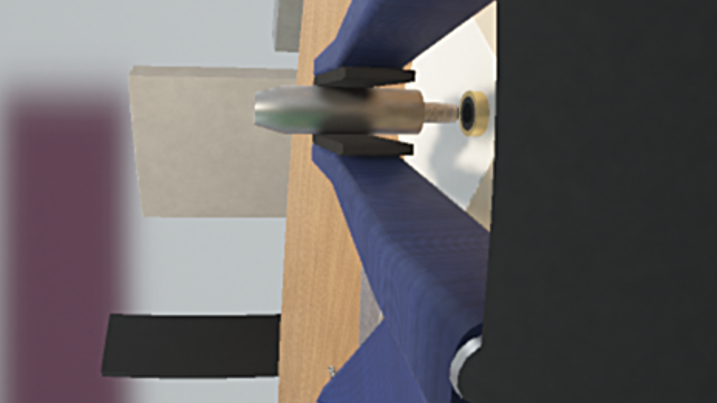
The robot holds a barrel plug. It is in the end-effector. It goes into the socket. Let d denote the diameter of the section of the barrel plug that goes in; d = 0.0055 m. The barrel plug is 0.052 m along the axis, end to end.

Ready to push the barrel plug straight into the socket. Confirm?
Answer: Yes. It's lined up and straight, so guide it straight in.
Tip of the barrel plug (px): (456, 113)
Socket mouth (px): (467, 113)
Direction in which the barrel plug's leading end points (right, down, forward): [0.97, 0.01, 0.26]
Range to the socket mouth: 14.2 cm
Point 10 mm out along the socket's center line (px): (432, 112)
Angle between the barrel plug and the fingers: 89°
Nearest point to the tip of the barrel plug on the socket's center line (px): (456, 113)
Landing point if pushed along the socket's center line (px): (467, 113)
